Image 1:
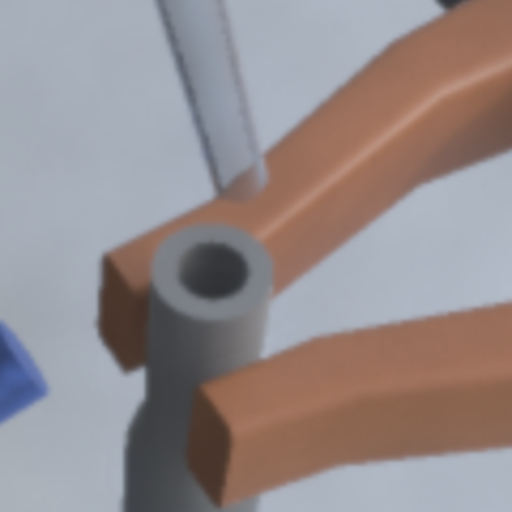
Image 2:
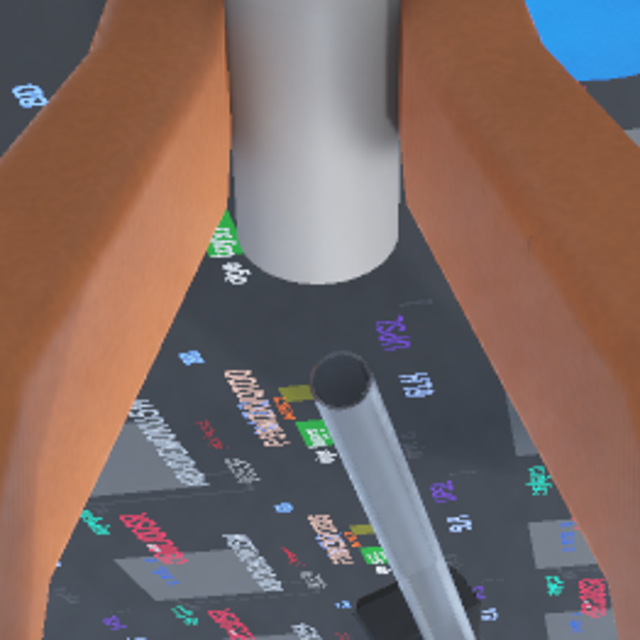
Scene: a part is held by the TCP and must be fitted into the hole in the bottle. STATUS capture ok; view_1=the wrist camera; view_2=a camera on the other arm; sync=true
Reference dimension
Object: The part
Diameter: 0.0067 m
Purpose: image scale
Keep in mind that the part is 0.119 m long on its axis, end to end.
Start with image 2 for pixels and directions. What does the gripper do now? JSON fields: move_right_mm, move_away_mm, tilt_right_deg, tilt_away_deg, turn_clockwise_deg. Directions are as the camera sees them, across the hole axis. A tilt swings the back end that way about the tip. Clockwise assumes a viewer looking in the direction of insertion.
{"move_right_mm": -2.0, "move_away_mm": 1.1, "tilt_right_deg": -10, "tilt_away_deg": -19, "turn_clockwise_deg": 0}
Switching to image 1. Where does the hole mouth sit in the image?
x=212, y=270
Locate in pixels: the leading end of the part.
x=239, y=177
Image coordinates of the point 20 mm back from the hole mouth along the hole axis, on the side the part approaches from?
x=222, y=169
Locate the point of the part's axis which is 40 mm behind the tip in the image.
x=197, y=27
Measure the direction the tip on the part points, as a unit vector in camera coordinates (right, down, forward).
[0.19, 0.29, 0.94]
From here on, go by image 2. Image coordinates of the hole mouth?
x=317, y=228
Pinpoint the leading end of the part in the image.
x=340, y=380
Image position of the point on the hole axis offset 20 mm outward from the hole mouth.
x=320, y=373
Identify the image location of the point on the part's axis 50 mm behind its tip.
x=413, y=553
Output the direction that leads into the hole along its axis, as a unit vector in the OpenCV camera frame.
[-0.07, -0.83, -0.55]
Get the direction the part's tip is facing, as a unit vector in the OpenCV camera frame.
[-0.27, -0.60, -0.76]
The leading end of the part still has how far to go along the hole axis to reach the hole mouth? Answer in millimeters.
19.9 mm
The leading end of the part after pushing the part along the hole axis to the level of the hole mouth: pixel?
x=338, y=236
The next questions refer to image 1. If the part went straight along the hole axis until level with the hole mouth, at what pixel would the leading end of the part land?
x=228, y=278
